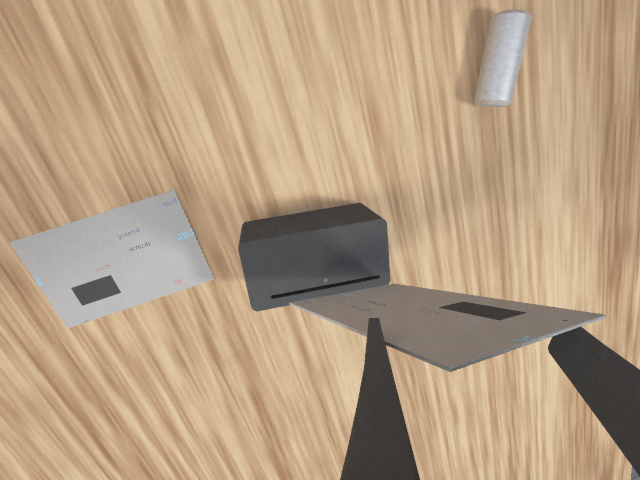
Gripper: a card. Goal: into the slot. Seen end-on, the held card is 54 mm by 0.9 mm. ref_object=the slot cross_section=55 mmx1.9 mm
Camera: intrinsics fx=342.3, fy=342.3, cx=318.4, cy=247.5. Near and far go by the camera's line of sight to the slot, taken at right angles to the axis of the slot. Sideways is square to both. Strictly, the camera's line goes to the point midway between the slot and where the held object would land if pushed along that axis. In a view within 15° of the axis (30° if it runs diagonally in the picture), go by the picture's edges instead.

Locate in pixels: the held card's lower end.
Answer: [345, 293]
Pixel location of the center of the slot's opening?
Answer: [326, 286]
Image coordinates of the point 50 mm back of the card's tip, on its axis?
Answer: [424, 311]
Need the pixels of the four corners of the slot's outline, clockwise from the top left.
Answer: [271, 295], [378, 275], [379, 278], [272, 299]
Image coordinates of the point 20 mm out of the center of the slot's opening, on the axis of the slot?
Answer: [334, 306]
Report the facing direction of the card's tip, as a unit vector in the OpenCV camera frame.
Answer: [-0.43, 0.00, 0.90]
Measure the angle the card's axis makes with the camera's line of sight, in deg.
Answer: 31°
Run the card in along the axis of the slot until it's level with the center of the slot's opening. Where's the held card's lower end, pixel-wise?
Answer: [337, 278]
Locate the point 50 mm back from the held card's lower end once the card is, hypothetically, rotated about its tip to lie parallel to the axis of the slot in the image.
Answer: [383, 364]
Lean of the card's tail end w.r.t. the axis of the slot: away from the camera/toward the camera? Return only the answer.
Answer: toward
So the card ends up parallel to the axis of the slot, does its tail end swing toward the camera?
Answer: no
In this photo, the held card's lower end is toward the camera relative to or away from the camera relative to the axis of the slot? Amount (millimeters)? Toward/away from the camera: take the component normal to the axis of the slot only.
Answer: toward, 1.4 mm
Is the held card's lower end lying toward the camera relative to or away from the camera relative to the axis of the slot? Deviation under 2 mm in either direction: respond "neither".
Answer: neither
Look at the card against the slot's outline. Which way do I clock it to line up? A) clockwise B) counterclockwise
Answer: B
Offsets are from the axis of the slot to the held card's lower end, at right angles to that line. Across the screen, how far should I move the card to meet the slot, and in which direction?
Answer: 6.9 mm to the left
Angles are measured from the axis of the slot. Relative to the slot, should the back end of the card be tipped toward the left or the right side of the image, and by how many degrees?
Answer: Toward the left side, 22 degrees
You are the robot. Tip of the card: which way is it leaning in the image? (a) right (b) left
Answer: b
